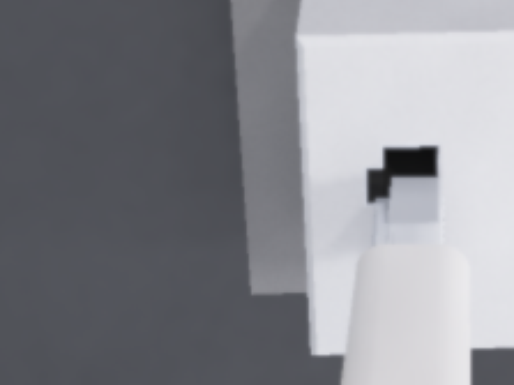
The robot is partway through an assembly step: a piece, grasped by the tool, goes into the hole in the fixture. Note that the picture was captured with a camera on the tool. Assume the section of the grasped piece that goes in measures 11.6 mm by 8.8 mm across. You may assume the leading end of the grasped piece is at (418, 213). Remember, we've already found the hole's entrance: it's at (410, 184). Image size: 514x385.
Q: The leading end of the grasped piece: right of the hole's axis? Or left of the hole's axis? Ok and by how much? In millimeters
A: right, 1 mm

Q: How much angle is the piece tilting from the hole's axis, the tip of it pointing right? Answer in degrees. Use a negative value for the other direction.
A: 3.7

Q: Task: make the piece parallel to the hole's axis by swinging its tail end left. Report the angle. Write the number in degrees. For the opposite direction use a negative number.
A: -3.7

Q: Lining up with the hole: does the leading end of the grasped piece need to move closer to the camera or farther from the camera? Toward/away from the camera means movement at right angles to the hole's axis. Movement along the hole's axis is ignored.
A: closer
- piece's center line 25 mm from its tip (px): (409, 364)
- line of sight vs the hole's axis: 38.2 deg
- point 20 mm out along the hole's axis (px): (414, 296)
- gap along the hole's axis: 2 mm
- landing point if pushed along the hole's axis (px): (417, 204)
